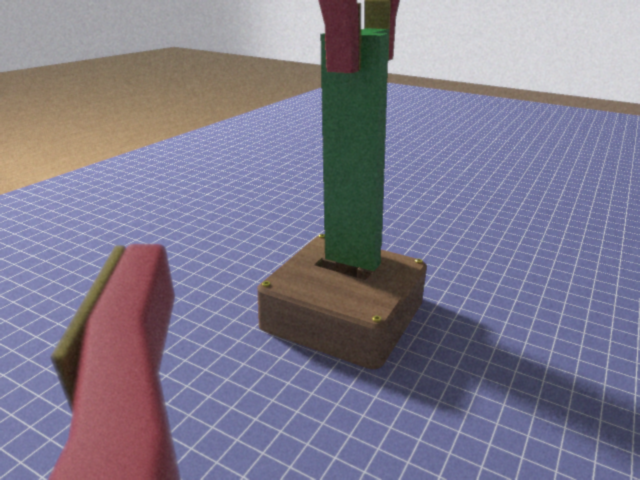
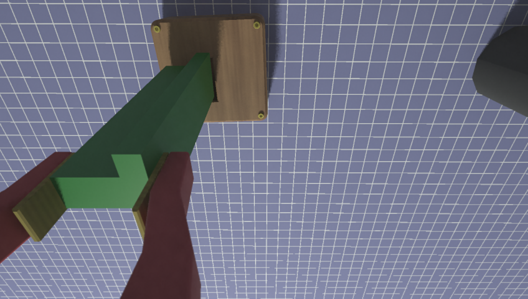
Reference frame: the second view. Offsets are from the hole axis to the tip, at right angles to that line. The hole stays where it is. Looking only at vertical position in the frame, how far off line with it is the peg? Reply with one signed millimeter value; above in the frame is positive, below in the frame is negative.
+6 mm

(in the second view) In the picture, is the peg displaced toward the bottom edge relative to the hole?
No

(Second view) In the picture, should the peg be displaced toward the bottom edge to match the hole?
Yes

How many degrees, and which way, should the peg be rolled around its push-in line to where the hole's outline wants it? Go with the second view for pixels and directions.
2° counterclockwise.

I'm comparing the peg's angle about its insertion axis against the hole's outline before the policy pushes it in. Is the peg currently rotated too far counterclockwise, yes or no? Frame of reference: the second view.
No.

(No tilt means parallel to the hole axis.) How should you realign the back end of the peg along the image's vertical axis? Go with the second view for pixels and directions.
Tilt it up

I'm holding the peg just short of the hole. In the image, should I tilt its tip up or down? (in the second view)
Down
